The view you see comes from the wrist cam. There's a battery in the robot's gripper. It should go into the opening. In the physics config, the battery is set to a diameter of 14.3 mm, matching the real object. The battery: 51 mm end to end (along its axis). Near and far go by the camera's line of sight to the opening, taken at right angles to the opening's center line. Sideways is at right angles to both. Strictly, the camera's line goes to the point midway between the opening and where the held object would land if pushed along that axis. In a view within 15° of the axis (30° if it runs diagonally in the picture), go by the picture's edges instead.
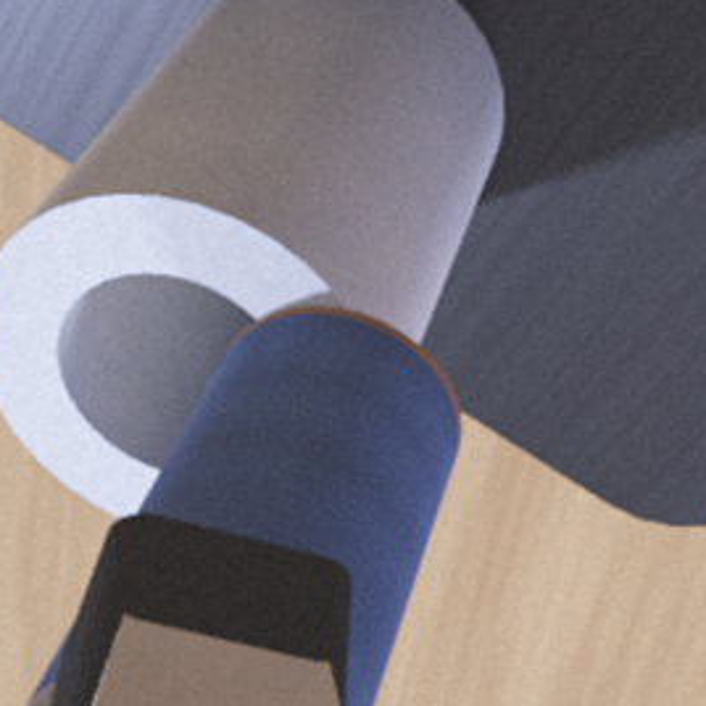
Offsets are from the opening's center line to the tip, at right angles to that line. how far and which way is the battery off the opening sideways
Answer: 9.2 mm right
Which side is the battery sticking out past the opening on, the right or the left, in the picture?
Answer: right
